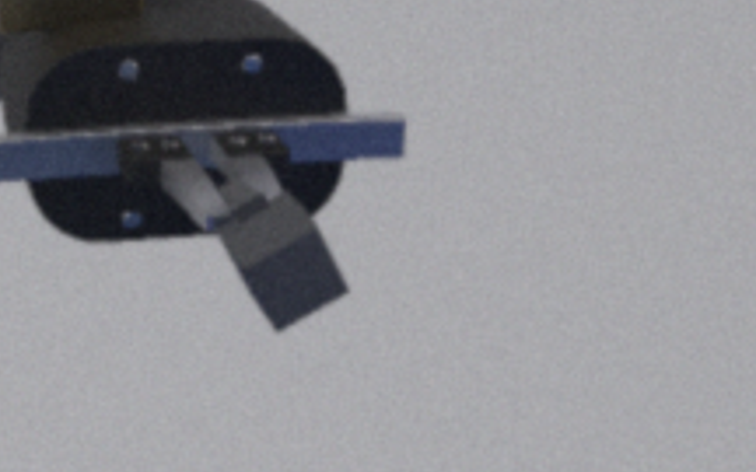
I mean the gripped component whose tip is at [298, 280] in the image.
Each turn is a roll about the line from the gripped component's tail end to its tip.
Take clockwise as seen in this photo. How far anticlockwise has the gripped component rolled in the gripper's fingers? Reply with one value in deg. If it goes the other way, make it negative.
28
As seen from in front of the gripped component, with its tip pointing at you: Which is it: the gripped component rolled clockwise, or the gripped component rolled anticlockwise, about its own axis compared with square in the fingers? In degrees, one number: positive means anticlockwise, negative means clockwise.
28
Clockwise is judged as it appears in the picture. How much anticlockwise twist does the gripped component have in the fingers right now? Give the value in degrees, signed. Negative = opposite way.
28
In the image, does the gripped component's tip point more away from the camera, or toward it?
toward
